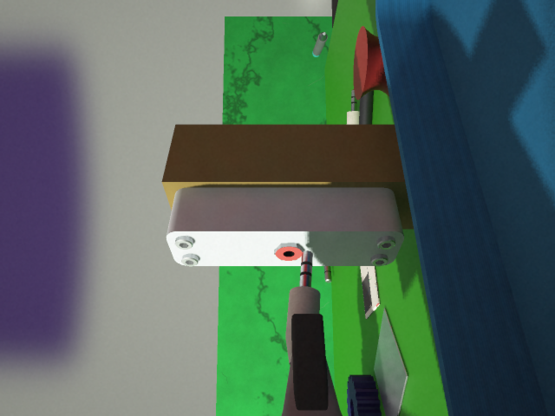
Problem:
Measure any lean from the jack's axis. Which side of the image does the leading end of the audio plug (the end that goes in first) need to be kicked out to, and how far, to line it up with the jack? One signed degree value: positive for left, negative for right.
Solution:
6°

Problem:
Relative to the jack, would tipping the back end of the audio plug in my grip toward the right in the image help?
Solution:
Yes

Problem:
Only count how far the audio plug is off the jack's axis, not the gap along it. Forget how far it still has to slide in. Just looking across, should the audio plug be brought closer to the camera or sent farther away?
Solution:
farther away

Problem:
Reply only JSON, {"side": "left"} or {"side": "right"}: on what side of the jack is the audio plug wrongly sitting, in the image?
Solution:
{"side": "right"}
